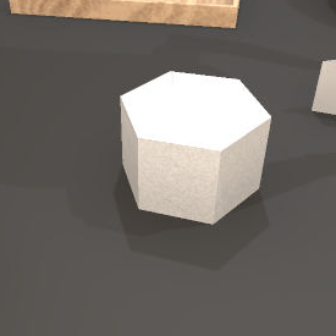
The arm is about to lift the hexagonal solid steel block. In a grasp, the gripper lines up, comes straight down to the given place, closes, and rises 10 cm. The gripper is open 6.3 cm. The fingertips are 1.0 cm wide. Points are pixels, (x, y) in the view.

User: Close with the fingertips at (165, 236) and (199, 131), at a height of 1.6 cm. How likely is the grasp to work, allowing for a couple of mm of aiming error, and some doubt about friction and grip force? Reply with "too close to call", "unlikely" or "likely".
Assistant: unlikely
